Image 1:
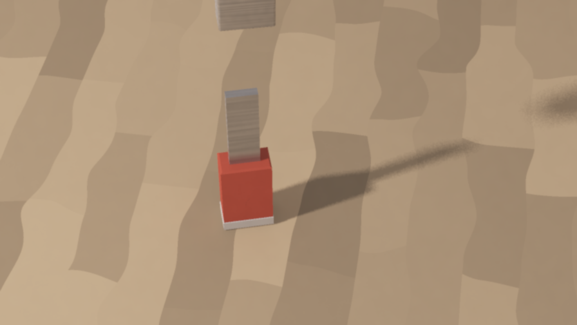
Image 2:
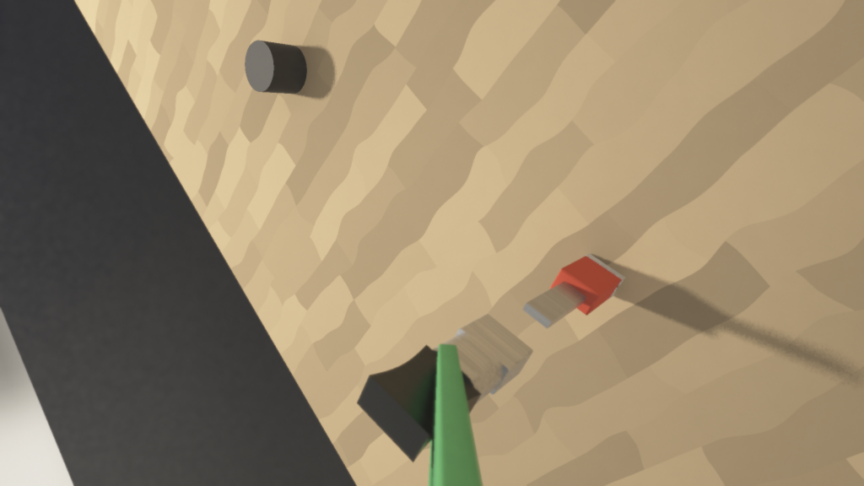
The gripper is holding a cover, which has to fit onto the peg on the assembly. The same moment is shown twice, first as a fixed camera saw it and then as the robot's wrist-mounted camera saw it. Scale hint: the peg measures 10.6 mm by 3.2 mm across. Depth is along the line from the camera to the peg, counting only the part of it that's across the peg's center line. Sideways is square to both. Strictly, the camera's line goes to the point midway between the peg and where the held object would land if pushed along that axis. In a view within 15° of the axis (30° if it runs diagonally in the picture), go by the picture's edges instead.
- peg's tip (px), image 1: x=241, y=92
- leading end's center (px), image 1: x=245, y=19
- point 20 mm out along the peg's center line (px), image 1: x=239, y=45
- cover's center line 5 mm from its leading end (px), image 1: x=245, y=6
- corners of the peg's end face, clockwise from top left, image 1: x=224, y=91, x=256, y=87, x=258, y=94, x=225, y=98
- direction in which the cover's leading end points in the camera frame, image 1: [-0.01, 0.71, 0.71]
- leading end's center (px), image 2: x=502, y=343
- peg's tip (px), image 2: x=536, y=315
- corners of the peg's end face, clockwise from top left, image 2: x=526, y=302, x=551, y=321, x=547, y=328, x=522, y=309
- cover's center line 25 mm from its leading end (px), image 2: x=456, y=374
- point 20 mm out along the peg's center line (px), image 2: x=507, y=334
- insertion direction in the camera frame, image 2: [0.61, -0.18, 0.77]
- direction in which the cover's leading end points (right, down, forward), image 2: [0.59, -0.16, 0.79]
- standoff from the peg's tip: 28 mm
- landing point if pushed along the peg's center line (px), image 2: x=545, y=315
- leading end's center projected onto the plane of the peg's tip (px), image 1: x=248, y=87
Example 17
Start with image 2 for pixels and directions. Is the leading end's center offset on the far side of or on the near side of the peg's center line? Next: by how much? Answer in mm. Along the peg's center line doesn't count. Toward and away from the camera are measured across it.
3 mm to the near side
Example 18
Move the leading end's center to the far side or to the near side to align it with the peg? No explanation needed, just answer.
far side
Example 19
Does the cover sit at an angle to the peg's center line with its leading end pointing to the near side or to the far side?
far side
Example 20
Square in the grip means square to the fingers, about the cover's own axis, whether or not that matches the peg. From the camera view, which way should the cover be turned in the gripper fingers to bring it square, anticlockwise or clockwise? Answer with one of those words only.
anticlockwise
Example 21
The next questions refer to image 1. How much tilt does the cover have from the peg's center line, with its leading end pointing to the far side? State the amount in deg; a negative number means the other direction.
-2
